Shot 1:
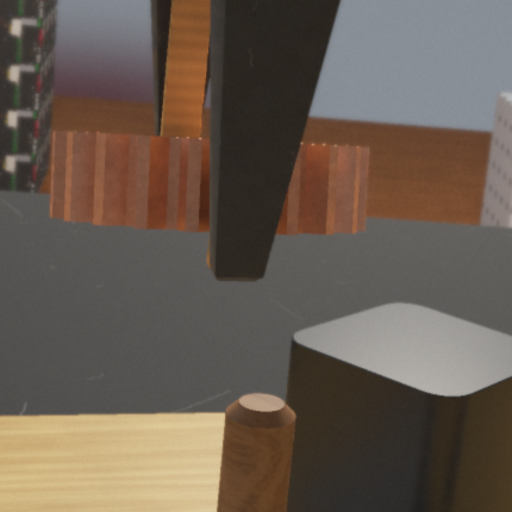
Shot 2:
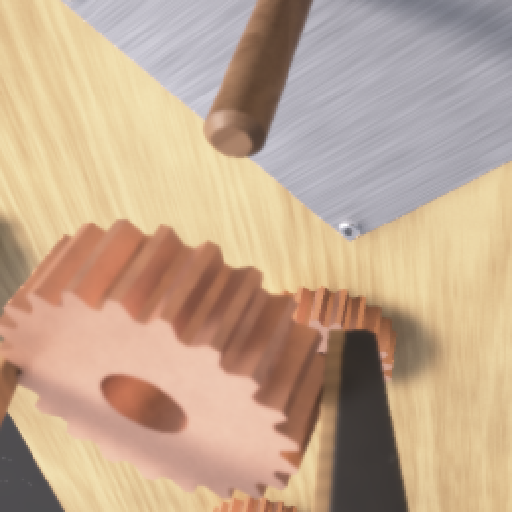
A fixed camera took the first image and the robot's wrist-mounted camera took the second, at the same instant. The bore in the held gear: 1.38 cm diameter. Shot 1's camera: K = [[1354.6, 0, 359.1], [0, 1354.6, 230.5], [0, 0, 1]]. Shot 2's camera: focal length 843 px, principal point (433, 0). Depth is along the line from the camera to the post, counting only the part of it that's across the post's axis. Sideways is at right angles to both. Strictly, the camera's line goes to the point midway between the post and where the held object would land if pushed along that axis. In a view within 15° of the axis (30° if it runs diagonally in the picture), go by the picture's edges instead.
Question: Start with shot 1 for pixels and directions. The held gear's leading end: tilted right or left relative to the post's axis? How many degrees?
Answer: Right, 2.4°
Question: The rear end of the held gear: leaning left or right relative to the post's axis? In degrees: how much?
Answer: Left, 2.4°
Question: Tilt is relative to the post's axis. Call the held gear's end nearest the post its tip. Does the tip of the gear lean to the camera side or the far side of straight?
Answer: It leans to the camera side, by 11.5°.
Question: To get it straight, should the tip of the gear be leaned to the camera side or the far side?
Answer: Lean it 11.5° to the far side.
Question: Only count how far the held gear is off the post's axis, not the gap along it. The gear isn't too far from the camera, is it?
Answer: No, it isn't.
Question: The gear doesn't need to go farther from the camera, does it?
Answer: Yes, it does.
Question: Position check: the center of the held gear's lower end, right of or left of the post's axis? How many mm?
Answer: Left, 10.7 mm
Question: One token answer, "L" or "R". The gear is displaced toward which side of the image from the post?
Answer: L
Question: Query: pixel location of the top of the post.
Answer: (261, 402)
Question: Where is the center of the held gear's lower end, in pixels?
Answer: (208, 222)
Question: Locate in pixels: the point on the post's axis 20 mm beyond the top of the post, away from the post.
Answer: (273, 283)
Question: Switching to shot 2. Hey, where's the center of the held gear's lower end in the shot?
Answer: (188, 328)
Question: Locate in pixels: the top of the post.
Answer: (231, 142)
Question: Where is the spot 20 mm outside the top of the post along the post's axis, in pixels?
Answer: (196, 232)
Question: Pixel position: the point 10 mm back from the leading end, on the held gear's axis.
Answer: (153, 388)
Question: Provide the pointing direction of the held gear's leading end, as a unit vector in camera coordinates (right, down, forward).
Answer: [0.27, -0.54, 0.79]
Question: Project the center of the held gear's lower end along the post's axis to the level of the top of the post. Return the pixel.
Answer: (239, 185)
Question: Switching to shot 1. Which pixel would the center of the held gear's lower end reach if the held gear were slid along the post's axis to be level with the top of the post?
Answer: (194, 402)
